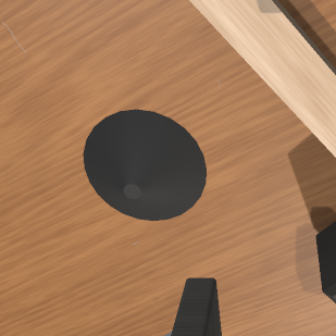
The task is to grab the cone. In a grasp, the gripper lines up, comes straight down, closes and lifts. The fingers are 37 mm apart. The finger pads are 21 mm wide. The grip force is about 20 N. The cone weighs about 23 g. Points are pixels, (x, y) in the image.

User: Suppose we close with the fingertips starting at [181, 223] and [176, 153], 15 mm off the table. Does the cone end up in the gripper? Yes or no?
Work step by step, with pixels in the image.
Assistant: Way in: clear.
The fingers overlap it by 4 mm from their tips.
They meet a corner or a slope.
That's too steep for friction to hold.
Answer: No
